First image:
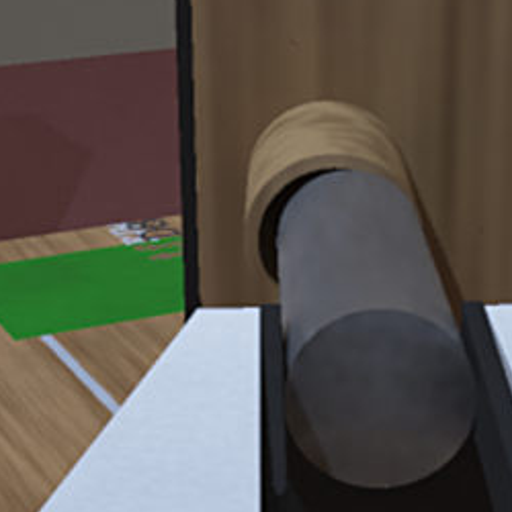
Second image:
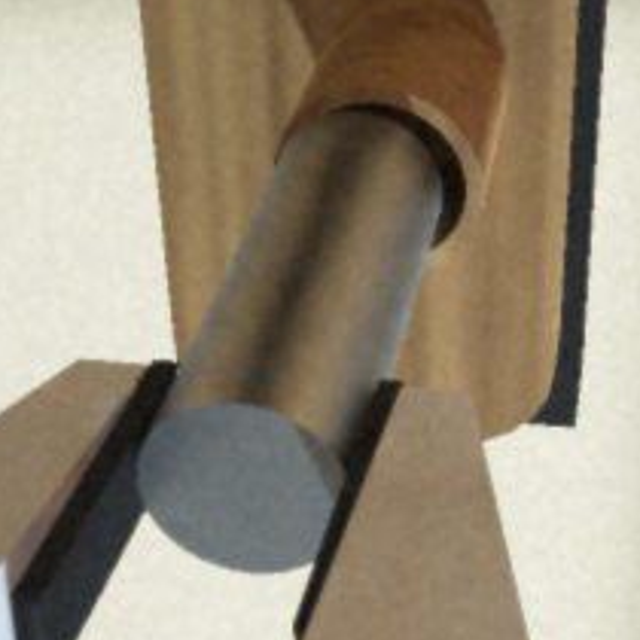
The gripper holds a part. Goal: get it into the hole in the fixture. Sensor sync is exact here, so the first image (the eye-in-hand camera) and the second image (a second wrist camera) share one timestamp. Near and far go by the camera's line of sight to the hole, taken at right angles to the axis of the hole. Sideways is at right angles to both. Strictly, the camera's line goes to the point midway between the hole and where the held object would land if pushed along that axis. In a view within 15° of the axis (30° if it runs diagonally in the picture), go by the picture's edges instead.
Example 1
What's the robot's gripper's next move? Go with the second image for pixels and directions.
Shift the part 1.5 mm right and 0.7 mm to the near side. Then push it straight in.
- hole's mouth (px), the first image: (333, 240)
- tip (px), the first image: (349, 239)
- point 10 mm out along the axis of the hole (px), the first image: (336, 271)
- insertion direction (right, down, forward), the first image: [0.04, -0.30, 0.95]
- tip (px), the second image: (359, 187)
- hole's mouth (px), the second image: (378, 185)
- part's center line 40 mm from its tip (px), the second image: (257, 456)
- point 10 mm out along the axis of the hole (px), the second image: (359, 238)
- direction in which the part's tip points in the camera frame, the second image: [0.06, -0.60, 0.80]
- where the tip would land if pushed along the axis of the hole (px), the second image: (360, 186)
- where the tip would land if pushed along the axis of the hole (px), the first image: (349, 238)
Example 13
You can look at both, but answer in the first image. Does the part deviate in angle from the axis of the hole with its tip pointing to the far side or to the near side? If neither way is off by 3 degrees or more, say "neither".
neither
